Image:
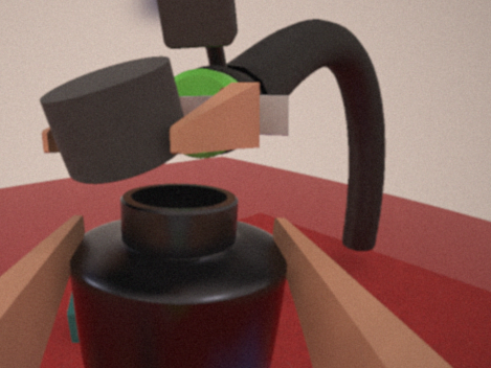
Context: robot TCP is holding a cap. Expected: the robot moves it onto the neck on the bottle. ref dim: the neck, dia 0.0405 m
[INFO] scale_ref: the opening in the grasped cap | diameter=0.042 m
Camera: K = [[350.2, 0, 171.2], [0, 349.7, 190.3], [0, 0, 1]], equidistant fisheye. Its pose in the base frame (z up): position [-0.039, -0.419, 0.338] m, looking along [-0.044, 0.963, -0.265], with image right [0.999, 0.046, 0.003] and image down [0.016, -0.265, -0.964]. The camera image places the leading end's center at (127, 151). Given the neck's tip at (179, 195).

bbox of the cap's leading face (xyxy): [68, 125, 188, 184]
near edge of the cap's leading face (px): (128, 179)
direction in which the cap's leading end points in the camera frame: [0.24, 0.84, 0.49]
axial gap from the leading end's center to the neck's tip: 1.43 cm
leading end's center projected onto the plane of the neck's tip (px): (128, 189)
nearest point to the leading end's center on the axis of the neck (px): (179, 153)
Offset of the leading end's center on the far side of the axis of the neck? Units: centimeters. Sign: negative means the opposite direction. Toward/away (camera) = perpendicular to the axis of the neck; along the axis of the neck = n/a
0.92
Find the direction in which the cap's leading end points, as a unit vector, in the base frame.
[0.23, 0.27, -0.94]
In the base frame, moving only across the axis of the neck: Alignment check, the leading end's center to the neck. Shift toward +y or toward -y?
-y
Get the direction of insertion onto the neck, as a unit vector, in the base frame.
[0.00, -0.04, -1.00]
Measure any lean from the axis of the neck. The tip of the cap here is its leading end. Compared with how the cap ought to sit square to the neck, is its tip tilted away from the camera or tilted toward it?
Away from the camera
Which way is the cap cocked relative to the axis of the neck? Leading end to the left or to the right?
right
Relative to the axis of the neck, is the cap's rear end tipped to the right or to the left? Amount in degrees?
left, 15°
